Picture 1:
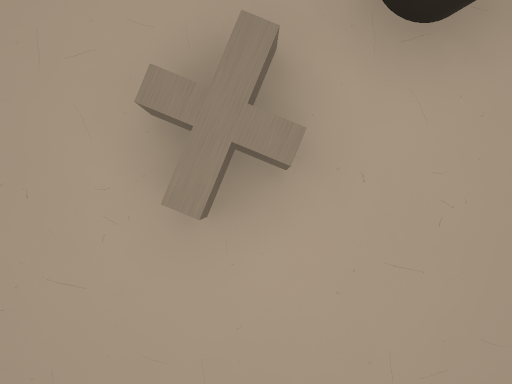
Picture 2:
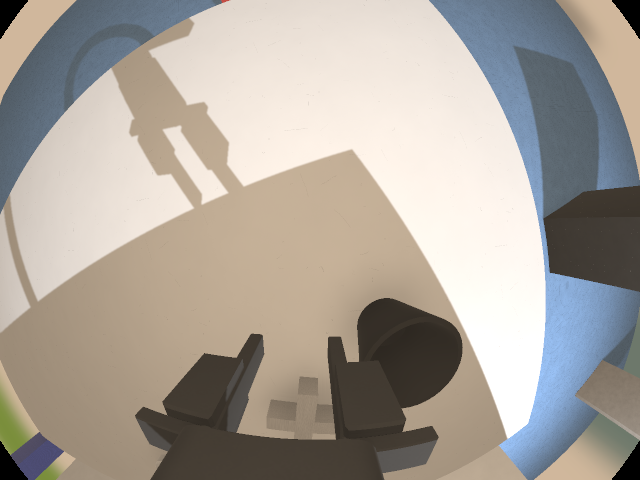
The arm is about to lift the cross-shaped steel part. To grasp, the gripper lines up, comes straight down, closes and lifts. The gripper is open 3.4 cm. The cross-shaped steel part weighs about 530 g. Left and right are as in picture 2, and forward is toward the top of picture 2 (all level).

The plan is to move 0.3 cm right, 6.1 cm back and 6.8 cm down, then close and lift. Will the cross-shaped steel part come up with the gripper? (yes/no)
no

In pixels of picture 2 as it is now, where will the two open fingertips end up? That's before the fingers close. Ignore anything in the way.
(287, 368) and (325, 369)

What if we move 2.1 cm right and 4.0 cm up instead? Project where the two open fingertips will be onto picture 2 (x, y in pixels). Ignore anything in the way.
(298, 394) and (387, 390)

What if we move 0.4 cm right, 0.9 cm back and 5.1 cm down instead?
(283, 323) and (329, 324)

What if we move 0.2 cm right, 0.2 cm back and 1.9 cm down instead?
(274, 332) and (329, 334)

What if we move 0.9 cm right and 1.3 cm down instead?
(283, 335) and (342, 336)

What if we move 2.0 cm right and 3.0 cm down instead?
(303, 324) and (355, 324)

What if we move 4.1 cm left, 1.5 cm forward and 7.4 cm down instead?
(234, 284) and (273, 285)

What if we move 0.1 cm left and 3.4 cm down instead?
(273, 321) and (324, 322)

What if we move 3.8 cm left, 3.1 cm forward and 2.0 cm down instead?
(209, 278) and (261, 281)
